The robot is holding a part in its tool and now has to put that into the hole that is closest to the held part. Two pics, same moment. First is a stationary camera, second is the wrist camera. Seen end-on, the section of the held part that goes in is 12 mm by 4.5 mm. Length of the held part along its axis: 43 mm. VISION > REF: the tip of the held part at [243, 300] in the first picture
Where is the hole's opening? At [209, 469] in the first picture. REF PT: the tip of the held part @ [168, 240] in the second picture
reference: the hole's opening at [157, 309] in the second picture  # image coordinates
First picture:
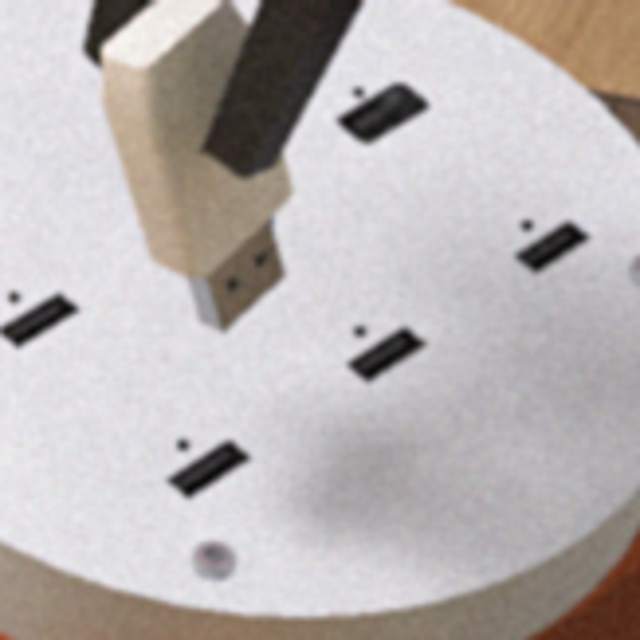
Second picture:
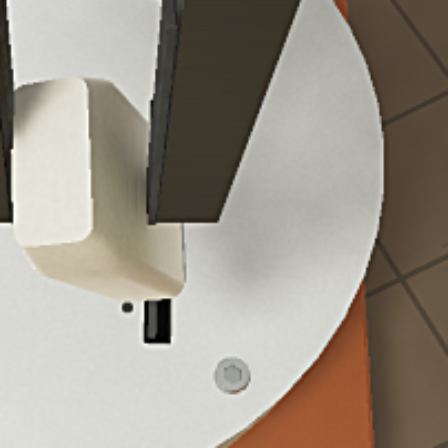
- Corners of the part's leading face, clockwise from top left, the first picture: [198, 323], [262, 265], [287, 277], [224, 335]
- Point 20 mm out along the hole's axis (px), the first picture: [230, 365]
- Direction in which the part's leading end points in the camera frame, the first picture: [0.28, 0.59, 0.76]
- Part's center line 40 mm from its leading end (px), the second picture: [62, 169]
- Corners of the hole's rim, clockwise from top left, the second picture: [144, 274], [172, 275], [171, 344], [142, 343]
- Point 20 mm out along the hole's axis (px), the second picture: [164, 269]
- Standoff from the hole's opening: 31.9 mm
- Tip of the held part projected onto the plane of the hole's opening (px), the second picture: [157, 309]
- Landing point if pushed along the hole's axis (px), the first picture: [208, 469]
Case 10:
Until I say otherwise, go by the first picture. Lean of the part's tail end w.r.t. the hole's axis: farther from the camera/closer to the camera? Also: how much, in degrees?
Farther, 1°
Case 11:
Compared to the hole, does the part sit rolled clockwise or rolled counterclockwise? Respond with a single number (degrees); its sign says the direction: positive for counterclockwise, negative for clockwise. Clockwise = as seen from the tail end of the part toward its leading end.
3
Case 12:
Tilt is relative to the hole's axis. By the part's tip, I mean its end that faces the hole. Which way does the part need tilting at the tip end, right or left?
Left
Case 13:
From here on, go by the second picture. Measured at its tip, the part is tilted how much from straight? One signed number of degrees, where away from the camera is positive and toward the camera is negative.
+14°
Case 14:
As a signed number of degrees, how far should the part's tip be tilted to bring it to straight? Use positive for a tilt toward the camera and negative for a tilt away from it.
+14°
